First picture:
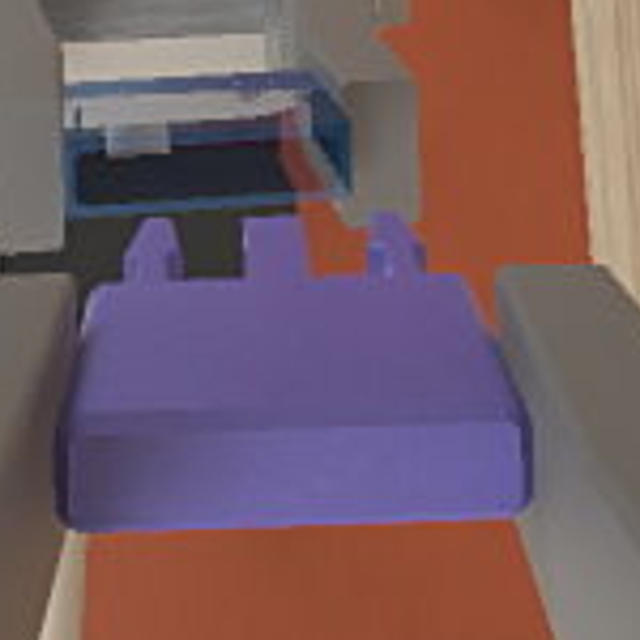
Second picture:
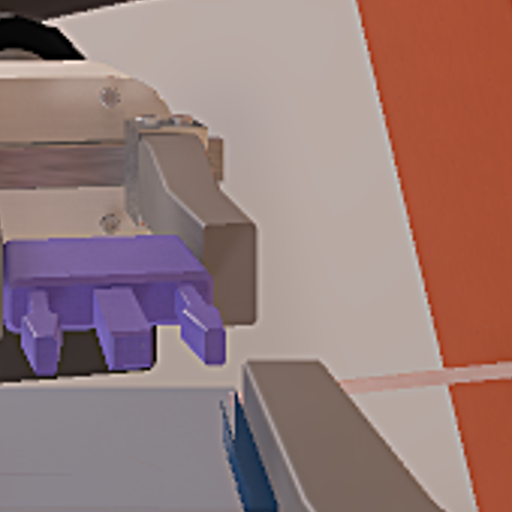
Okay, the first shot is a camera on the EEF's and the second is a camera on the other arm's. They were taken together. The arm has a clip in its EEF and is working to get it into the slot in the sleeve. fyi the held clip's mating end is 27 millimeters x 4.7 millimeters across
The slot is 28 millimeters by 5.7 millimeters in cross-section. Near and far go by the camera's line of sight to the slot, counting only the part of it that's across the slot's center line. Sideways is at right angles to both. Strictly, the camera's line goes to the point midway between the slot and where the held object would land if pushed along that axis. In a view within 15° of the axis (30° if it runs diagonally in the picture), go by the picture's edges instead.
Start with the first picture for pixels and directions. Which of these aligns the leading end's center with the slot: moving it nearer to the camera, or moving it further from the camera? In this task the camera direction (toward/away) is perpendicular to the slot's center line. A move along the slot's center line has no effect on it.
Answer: Nearer
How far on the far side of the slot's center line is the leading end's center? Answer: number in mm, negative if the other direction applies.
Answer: 4.0
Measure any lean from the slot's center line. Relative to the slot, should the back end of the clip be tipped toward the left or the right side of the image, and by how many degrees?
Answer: Toward the right side, 6.3 degrees
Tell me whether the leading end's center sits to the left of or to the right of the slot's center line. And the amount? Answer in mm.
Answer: Right, 3.3 mm
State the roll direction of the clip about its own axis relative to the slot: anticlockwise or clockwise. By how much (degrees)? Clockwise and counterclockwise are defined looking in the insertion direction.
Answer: 0.0°
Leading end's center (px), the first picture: (272,239)
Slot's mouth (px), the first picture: (210,170)
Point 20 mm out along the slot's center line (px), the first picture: (233,241)
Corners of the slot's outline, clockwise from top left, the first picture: (74,151), (340,134), (342,189), (75,207)
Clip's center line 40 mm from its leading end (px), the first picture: (295,471)
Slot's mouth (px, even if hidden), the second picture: (97,422)
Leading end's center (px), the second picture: (131,351)
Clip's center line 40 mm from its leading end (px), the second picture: (92,258)
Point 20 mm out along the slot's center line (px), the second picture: (95,351)
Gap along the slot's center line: 13.3 mm
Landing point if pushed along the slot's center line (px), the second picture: (137,398)
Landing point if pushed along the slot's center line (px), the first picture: (253,193)
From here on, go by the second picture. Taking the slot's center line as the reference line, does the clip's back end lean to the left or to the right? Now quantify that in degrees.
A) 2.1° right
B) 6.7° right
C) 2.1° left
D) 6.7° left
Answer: D
